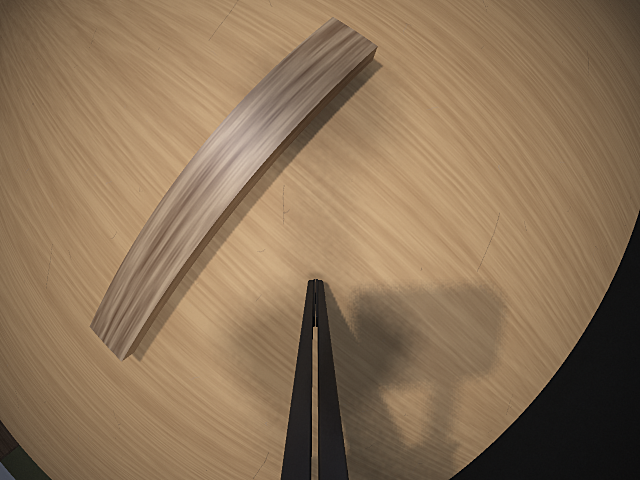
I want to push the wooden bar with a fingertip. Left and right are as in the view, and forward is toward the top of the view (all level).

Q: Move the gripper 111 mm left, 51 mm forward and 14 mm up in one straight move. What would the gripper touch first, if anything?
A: The wooden bar
